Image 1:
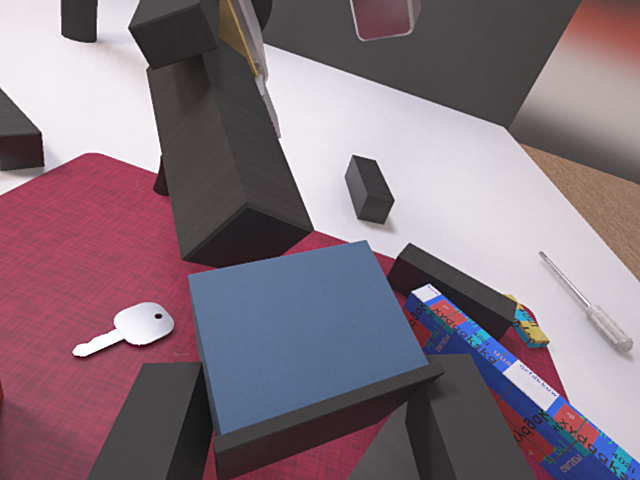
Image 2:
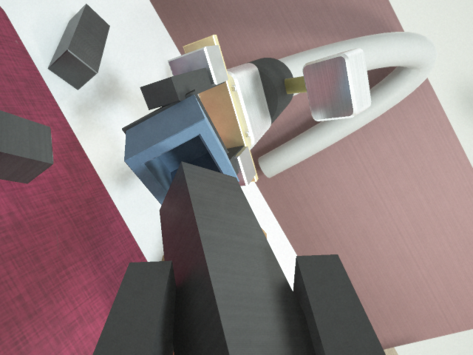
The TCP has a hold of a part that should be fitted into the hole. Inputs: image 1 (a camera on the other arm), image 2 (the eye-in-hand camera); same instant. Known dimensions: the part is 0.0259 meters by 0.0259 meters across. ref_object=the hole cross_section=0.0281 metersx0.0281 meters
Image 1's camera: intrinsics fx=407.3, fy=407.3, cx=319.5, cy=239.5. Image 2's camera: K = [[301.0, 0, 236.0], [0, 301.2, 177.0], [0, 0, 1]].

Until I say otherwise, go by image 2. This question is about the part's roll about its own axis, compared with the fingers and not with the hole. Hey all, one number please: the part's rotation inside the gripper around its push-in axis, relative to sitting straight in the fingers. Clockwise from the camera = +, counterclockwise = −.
28.7°

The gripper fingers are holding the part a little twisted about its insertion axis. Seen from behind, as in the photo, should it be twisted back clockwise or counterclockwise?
Counterclockwise

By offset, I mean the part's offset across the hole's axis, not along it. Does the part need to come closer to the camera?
Yes.

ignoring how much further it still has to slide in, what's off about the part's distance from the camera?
it's too far

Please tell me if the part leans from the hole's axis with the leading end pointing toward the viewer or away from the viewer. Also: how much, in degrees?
Away, 1.2°
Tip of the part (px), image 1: (251, 246)
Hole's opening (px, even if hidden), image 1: (274, 298)
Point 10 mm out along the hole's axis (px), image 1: (263, 266)
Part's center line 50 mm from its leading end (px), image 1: (215, 123)
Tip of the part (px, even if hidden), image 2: (197, 192)
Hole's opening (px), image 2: (186, 172)
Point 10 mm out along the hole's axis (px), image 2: (189, 184)
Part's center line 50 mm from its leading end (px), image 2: (224, 285)
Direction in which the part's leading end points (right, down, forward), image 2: [-0.27, -0.54, 0.80]
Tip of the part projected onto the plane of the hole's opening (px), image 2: (192, 173)
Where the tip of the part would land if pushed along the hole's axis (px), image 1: (267, 296)
